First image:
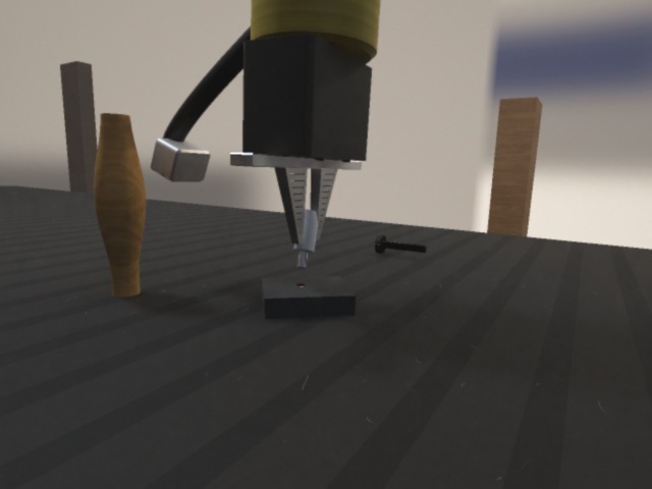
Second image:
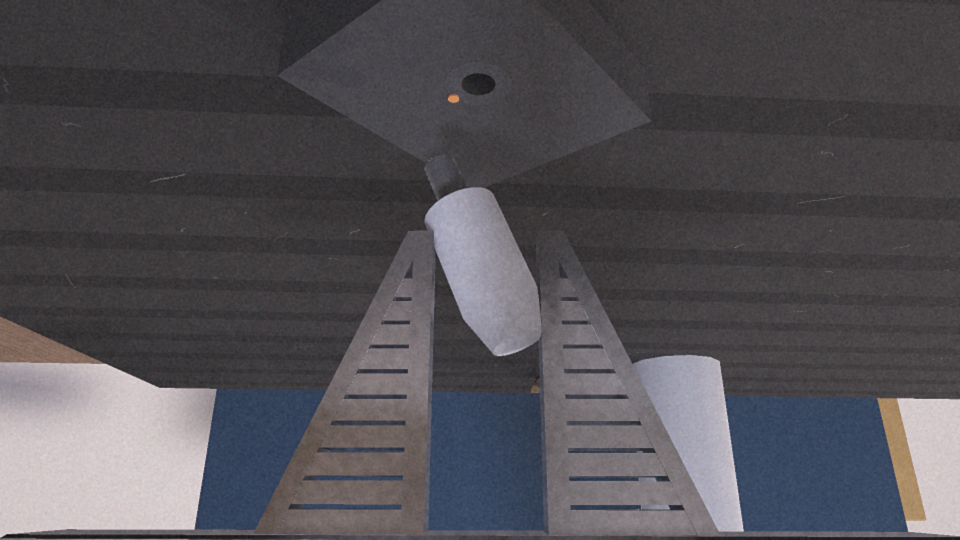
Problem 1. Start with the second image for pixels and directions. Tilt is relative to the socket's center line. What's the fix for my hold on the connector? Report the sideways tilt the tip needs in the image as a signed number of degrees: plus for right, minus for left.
21°
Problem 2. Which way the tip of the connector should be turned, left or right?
It should be turned to the right.
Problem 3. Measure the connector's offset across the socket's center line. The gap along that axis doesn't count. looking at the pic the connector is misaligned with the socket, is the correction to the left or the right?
to the right
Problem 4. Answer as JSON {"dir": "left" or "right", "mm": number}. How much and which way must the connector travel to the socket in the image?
{"dir": "right", "mm": 6.8}
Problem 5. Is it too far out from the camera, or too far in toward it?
Too far out from the camera, 5.1 mm.
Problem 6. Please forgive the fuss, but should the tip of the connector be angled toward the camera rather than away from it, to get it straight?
Yes
